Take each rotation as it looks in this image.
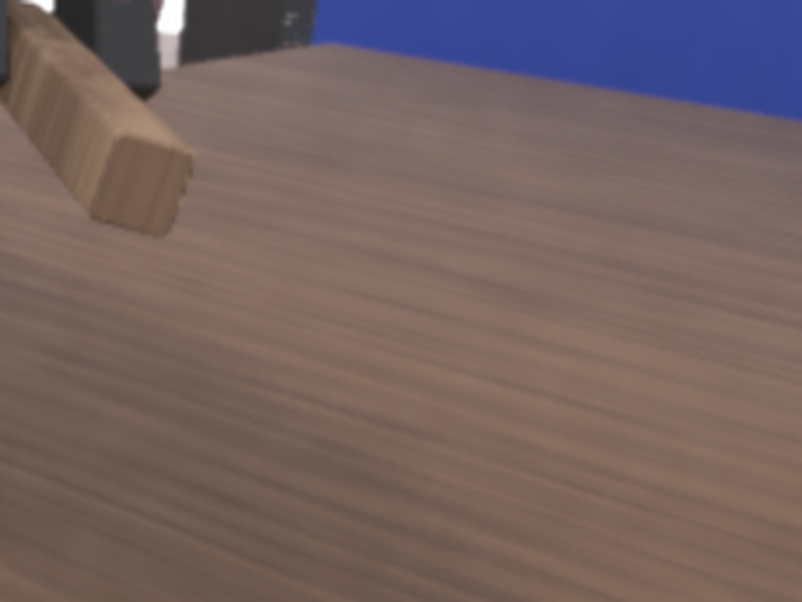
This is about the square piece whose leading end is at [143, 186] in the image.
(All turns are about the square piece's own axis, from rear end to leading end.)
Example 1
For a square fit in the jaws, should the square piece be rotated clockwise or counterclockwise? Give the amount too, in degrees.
10 degrees counterclockwise

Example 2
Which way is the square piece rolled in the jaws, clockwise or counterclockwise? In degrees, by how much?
10 degrees clockwise

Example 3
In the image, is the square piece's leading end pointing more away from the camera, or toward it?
Toward
